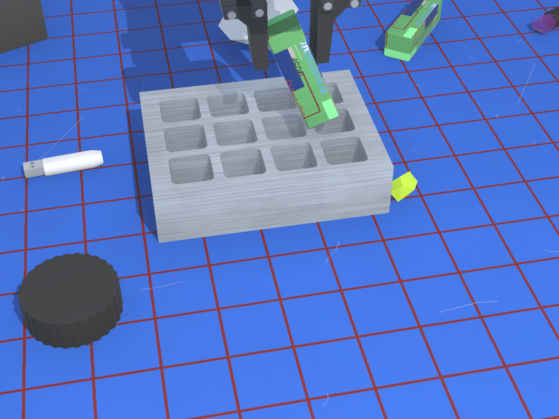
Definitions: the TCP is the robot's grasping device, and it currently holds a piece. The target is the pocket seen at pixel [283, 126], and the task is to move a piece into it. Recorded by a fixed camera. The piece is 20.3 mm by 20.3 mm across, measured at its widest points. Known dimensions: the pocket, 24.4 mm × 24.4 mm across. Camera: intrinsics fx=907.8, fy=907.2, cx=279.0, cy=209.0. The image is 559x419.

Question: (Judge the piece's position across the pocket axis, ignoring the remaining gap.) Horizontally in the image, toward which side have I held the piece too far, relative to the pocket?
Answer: The right.

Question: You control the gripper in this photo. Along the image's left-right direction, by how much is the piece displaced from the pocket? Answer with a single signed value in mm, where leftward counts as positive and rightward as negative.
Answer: -22.2 mm

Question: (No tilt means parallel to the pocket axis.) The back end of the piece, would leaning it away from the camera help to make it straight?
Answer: Yes

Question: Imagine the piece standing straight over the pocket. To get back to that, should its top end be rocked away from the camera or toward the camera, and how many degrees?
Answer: Away from the camera, 3 degrees.

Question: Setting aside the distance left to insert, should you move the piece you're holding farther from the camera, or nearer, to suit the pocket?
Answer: Nearer

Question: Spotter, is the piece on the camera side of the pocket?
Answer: No

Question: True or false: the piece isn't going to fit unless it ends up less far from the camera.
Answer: True

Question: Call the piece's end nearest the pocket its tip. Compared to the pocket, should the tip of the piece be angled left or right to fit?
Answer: Left.

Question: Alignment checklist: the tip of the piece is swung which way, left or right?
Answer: right

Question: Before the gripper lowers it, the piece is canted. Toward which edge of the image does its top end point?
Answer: Left
